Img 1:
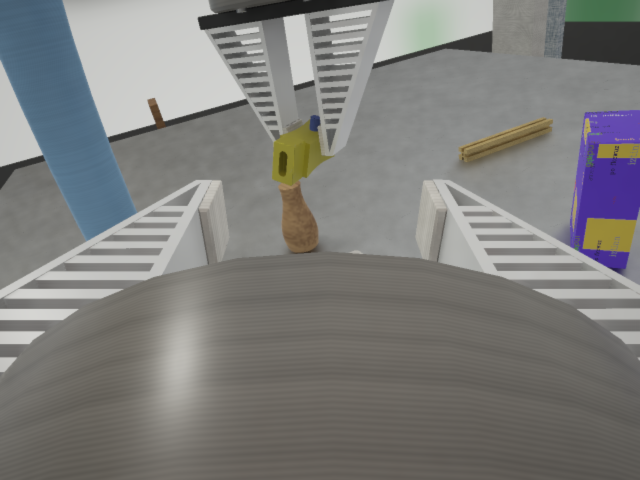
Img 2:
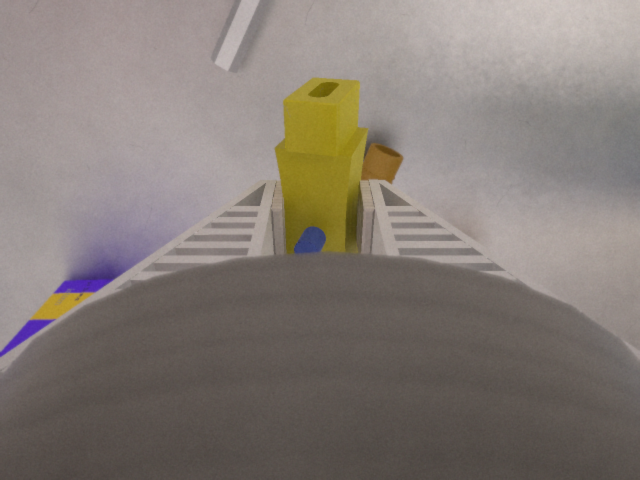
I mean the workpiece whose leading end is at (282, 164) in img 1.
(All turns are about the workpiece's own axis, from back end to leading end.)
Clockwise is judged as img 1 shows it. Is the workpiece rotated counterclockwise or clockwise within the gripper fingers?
clockwise
